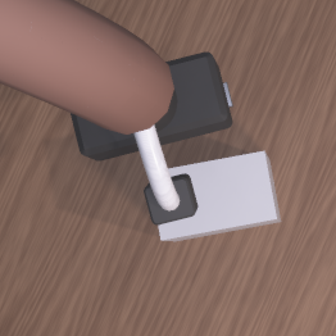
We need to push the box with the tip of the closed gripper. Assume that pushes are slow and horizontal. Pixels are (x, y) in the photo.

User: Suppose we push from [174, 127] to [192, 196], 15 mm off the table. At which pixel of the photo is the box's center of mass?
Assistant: [218, 198]

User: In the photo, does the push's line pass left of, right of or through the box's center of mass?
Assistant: Left of it

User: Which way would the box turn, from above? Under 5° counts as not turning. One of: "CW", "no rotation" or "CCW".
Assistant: CCW
